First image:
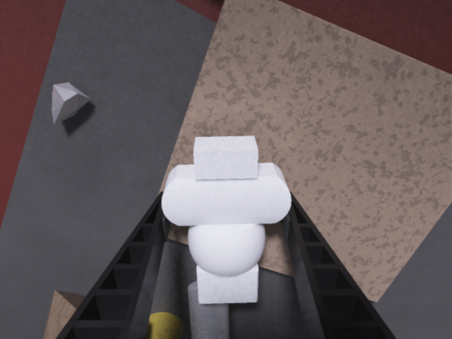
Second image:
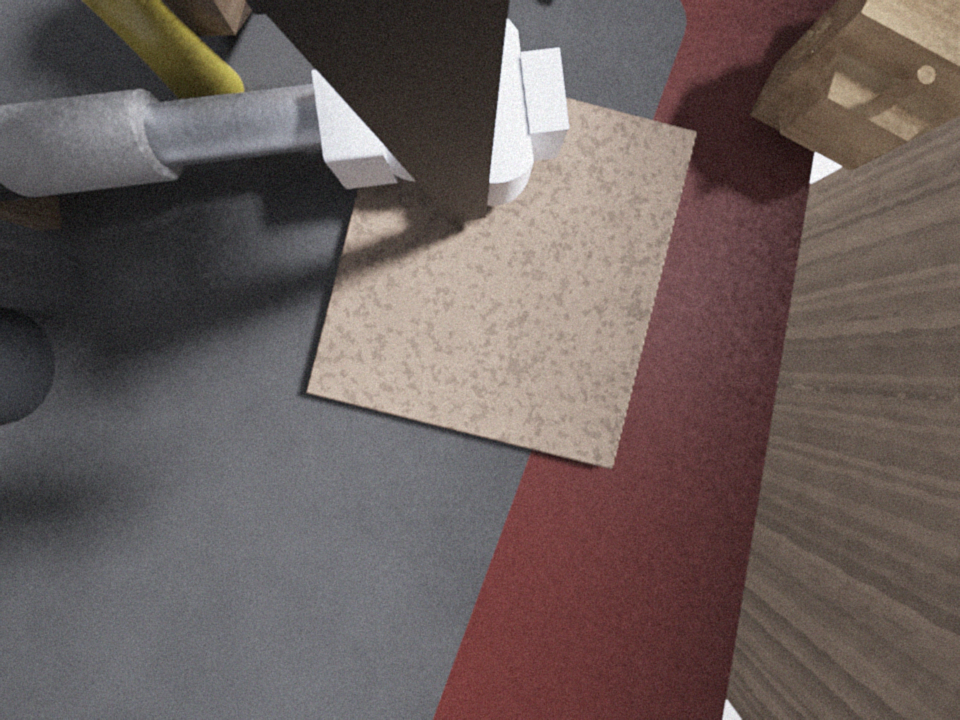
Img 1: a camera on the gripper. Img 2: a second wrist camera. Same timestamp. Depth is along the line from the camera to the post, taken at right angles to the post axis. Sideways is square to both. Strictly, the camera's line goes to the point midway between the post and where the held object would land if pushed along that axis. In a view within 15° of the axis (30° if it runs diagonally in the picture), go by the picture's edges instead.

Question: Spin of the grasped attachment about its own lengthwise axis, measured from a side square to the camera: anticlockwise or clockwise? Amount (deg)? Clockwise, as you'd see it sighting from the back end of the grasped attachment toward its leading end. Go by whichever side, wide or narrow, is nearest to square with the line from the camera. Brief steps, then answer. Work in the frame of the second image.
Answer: Across its leading end, its midline runs from (324, 92) to (336, 176)
Square to the camera, that would run from (314, 80) to (344, 181)
So it's rolled about 34° clockwise
Answer: Clockwise, 34°
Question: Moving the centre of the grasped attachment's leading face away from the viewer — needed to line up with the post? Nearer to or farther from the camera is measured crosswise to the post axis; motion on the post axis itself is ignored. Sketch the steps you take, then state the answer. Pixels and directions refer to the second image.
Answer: The second image: leading end at (330, 134), post at (323, 116)
The first image: leading end at (227, 288), post at (208, 287)
Let g be the gap along the axis, d the offset away from the second image's camera, and s the offset downward in the second image
s ≈ 5.1 mm
In the second image it looks 0.3 mm out along the axis: 0.96 g + 0.27 d = 0.3
In the first image it looks 9.3 mm across the axis (right is positive): -0.54 d + 0.84 s = 9.3
Solving: g = 2.9 mm, d = -9.3 mm
Answer: Yes
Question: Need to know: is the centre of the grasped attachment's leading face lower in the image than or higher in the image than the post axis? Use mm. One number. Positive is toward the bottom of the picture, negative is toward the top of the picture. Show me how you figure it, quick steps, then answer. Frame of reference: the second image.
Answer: Leading end at (330, 134), post at (323, 116)
Gap along the axis ≈ 2.9 mm
Pushed straight on, it lands at (321, 135)
Its miss has a component of 19.5 px toward the bottom of the picture
Scale that way ≈ 3.8 px/mm
Offset = 19.5 / 3.8 = 5.1 mm
Answer: 5.1
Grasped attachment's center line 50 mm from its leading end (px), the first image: (226, 199)
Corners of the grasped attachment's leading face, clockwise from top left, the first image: (199, 276), (253, 274), (257, 302), (198, 304)
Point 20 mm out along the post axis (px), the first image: (206, 255)
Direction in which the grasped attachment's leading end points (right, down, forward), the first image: [0.01, 0.90, 0.43]
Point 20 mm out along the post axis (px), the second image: (381, 109)
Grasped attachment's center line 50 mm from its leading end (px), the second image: (481, 116)
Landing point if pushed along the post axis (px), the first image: (227, 293)
